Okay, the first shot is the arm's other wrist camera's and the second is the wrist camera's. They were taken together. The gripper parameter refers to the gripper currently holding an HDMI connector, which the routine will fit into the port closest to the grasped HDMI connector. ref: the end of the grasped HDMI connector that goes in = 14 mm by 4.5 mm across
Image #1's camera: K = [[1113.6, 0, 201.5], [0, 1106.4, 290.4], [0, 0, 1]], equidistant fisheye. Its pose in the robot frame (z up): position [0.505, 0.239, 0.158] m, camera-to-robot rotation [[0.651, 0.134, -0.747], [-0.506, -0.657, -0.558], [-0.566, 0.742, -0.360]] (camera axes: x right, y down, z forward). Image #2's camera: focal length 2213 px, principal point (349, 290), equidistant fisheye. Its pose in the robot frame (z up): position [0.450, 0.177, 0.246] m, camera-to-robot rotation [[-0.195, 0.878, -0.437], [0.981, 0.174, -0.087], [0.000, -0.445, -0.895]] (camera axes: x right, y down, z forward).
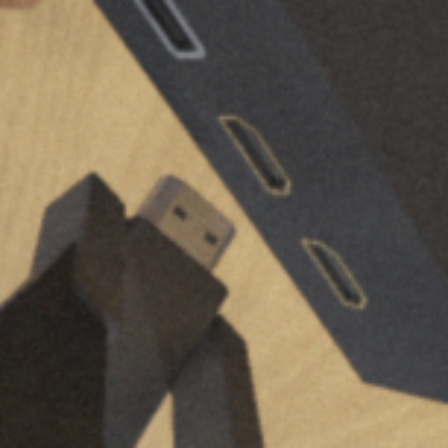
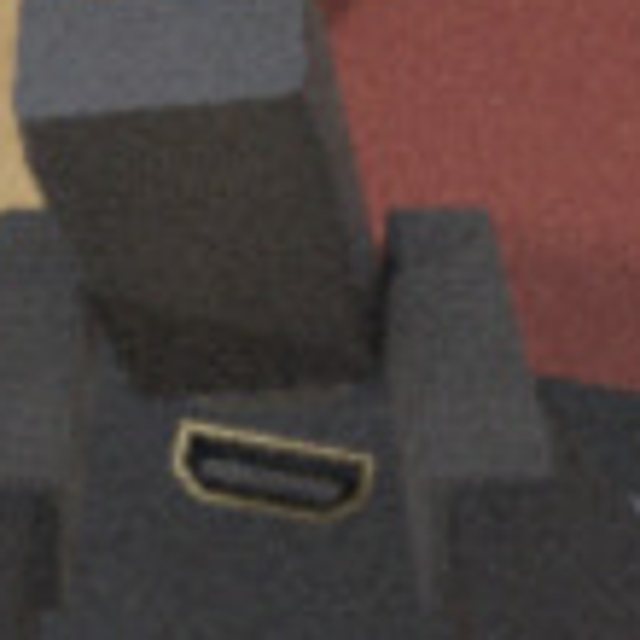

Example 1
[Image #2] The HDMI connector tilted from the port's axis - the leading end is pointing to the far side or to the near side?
near side
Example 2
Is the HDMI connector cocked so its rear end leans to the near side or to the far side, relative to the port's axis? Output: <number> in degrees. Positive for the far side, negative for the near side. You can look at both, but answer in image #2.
2
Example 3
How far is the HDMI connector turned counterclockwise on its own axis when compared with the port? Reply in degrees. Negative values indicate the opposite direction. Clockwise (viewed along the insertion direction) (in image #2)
13
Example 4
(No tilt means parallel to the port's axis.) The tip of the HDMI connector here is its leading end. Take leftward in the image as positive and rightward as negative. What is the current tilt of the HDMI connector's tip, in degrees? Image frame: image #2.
-7°
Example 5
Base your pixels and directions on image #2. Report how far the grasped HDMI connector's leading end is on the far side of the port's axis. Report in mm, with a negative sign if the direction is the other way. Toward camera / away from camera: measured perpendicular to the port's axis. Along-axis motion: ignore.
3.4
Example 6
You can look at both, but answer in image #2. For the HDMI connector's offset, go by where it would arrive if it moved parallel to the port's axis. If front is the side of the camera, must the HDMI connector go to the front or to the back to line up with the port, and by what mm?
To the front, 3.4 mm.
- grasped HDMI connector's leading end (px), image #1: (202, 203)
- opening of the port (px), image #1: (258, 155)
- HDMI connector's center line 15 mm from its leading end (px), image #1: (148, 287)
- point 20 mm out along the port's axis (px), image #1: (179, 255)
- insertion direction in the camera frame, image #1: [0.57, -0.74, 0.36]
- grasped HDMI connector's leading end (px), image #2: (276, 383)
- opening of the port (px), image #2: (270, 474)
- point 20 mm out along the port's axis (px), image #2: (261, 372)
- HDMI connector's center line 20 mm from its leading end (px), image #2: (232, 257)
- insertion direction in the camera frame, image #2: [0.00, 0.45, 0.90]
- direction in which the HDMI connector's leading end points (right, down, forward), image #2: [0.12, 0.47, 0.87]
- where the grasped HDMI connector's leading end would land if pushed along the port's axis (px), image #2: (280, 434)
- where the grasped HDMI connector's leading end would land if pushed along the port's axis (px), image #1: (241, 154)
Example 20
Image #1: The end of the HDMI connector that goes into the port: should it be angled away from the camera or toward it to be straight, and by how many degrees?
Away from the camera, 4°
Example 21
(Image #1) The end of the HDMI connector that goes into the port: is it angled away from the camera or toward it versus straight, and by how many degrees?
Toward the camera, 4°
